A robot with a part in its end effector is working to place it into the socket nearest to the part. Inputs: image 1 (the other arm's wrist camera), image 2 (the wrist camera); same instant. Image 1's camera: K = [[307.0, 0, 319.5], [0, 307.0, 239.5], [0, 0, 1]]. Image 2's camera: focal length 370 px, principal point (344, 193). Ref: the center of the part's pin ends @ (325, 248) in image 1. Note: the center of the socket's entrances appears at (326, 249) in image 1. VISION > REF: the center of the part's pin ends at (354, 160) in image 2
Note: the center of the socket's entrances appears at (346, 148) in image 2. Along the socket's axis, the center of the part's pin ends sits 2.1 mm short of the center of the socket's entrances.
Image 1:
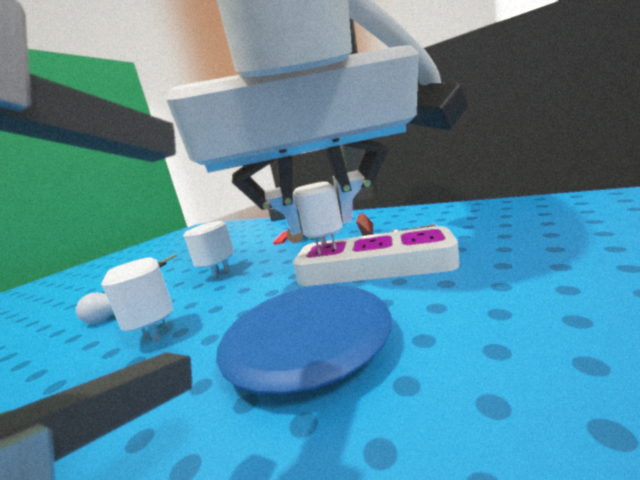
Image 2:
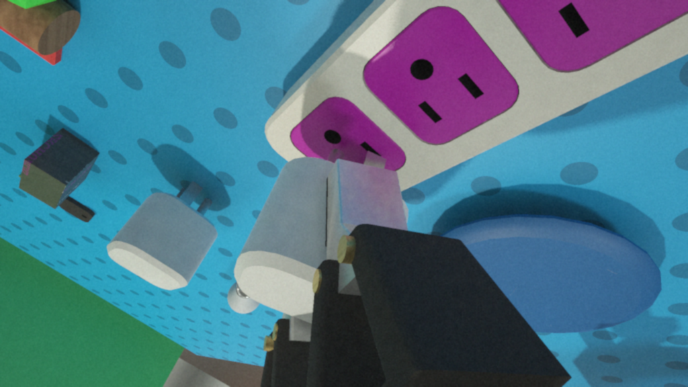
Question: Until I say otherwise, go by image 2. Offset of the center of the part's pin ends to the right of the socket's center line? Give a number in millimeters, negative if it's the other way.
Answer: 4

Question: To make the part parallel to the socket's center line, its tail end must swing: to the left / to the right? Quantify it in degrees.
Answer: left, 2°

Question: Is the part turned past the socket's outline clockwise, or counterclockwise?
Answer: counterclockwise

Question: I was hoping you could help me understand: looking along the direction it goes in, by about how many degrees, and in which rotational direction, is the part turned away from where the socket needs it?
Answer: 20° counterclockwise

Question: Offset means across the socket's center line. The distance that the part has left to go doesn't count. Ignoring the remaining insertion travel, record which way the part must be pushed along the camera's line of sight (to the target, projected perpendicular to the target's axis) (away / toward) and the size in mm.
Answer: Toward, 2 mm

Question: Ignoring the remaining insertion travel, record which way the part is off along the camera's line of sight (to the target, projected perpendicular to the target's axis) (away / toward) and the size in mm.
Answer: Away, 2 mm

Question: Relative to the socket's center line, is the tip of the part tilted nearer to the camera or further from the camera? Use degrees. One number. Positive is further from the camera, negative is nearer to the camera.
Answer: -1
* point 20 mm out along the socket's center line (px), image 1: (321, 225)
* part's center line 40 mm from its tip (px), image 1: (315, 199)
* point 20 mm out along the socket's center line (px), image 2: (326, 194)
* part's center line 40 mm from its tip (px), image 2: (317, 270)
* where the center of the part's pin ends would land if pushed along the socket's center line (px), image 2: (356, 156)
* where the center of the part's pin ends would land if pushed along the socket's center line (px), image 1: (326, 250)

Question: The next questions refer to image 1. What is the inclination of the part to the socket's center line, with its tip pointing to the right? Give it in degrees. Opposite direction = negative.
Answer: 0

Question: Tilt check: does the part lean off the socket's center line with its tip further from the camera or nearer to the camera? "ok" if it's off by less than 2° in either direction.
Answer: further

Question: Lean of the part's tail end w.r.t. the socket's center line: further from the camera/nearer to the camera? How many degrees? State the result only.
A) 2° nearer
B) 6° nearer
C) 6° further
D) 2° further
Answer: A
